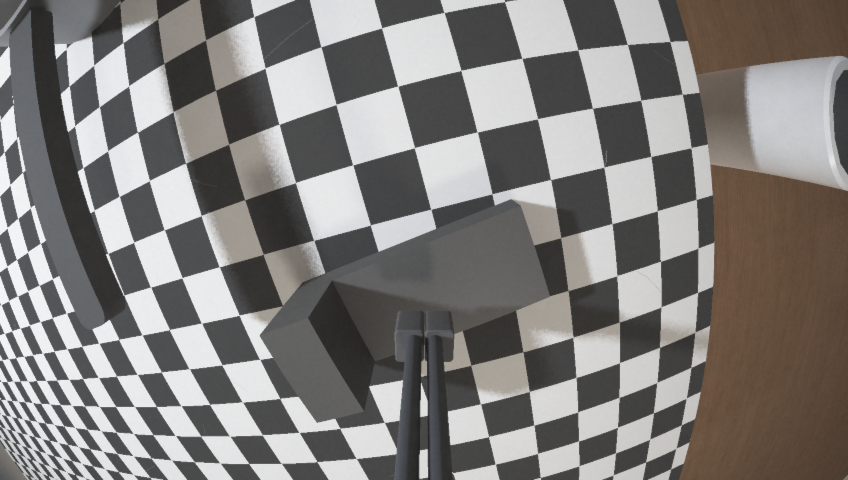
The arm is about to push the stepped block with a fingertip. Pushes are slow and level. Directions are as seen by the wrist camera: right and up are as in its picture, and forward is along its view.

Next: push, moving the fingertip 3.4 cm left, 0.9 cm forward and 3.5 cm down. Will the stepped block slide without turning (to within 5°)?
No.

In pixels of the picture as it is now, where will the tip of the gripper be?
(340, 400)
